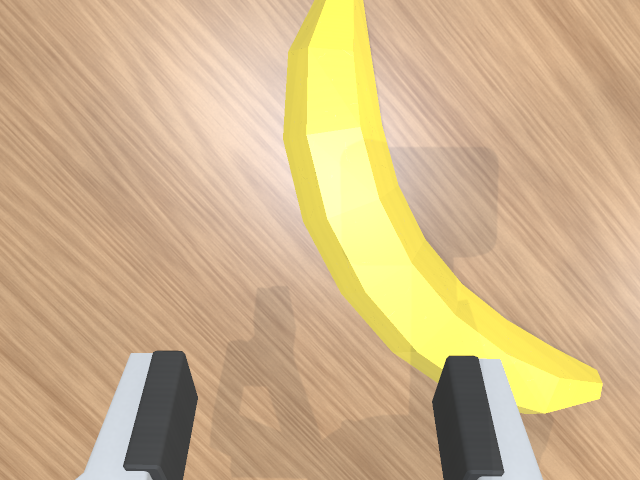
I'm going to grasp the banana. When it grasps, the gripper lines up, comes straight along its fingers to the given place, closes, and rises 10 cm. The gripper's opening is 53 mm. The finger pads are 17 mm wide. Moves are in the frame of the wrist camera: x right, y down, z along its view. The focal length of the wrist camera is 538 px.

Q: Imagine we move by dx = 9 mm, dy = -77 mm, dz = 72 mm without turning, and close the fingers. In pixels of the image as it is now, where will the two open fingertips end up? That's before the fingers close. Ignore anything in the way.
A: (266, 103) and (418, 106)

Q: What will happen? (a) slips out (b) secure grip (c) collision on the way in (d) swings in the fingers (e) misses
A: b

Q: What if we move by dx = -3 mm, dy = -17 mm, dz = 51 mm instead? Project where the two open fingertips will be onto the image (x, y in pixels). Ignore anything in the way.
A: (220, 277) and (390, 280)

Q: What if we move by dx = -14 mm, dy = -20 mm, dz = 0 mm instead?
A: (129, 284) and (374, 288)

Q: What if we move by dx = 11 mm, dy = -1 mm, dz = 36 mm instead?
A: (260, 340) and (448, 343)
